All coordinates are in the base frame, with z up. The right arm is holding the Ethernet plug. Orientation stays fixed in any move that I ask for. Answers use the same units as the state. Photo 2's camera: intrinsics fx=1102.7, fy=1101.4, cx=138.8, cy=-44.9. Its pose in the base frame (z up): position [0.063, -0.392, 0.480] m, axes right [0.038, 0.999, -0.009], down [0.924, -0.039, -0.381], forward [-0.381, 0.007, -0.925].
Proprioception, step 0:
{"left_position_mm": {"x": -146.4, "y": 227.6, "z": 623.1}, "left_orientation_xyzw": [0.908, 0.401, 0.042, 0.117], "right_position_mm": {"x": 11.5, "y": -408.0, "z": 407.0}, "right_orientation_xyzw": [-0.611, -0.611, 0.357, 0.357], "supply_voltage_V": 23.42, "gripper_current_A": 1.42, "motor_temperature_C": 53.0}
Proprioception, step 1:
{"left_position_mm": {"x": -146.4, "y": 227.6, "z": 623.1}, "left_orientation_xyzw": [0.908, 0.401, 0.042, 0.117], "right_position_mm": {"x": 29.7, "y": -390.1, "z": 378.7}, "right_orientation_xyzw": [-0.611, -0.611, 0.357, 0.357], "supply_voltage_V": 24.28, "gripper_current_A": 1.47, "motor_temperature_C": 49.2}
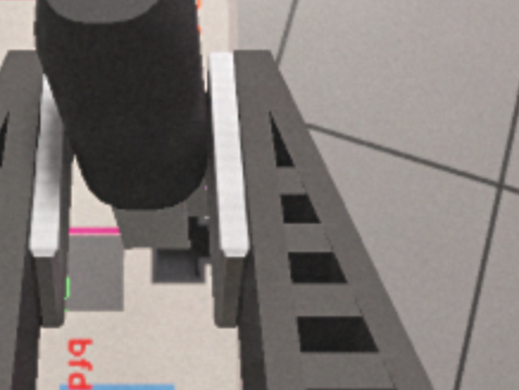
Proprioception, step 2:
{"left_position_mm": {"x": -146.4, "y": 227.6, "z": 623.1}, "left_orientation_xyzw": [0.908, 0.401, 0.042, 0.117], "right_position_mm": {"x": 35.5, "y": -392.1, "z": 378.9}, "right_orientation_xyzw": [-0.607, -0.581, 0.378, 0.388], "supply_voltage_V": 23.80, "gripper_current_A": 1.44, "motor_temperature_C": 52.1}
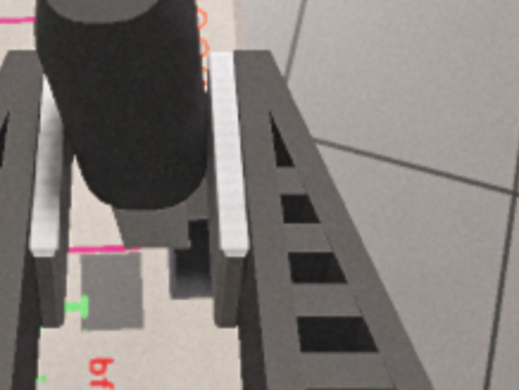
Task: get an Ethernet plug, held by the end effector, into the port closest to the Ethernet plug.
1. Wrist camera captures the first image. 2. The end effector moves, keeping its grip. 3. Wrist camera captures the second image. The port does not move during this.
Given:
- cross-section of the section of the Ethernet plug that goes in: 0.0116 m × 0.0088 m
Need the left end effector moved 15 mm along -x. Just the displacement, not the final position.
{"x": -15.0, "y": 0.0, "z": 0.0}
